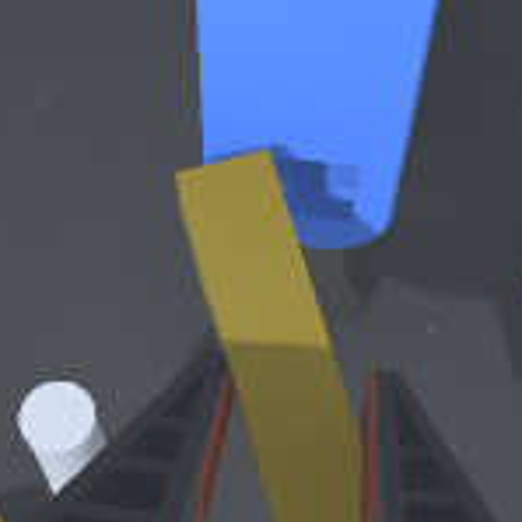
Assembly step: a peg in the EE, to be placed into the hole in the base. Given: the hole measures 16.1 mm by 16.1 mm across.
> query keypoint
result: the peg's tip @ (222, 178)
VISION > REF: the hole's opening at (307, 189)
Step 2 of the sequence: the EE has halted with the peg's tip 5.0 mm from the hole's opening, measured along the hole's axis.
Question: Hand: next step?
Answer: Swing the peg's back end 24° to the left and 14° toward the viewer, pivoting on its tip. Move the peg 14.1 mm to the right and 6.3 mm away from the viewer. Then push it straight in.
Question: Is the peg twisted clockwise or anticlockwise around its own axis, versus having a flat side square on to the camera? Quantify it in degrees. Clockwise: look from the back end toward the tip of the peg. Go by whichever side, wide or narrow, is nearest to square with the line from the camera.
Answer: clockwise, 6°
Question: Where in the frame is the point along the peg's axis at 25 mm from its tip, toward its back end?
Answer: (266, 325)
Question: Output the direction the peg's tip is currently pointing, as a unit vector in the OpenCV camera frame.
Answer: [-0.29, -0.93, 0.22]
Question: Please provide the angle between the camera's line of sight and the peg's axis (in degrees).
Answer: 69°
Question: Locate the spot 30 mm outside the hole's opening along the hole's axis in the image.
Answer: (288, 347)
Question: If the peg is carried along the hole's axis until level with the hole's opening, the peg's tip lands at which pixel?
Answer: (226, 154)
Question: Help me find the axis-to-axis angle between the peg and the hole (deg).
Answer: 28°
